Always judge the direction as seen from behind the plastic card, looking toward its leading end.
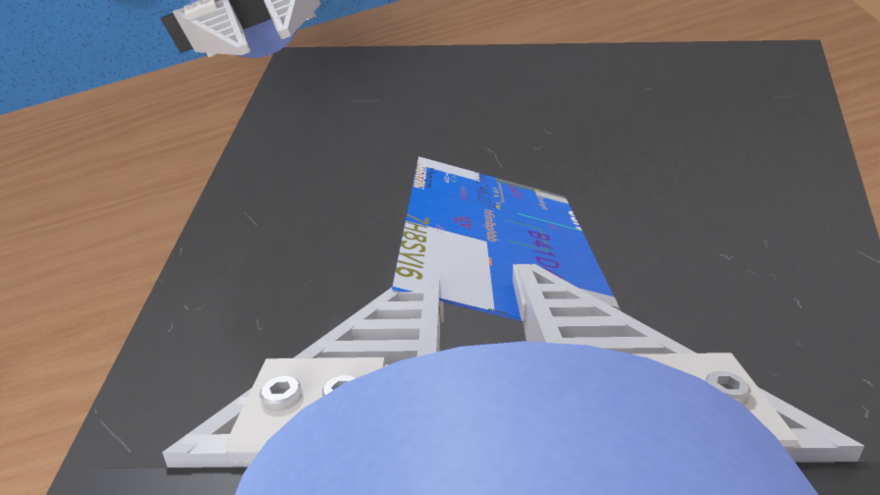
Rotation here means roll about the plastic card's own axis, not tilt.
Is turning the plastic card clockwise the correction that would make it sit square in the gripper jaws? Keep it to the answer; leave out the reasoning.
No
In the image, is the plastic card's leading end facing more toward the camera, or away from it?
Away
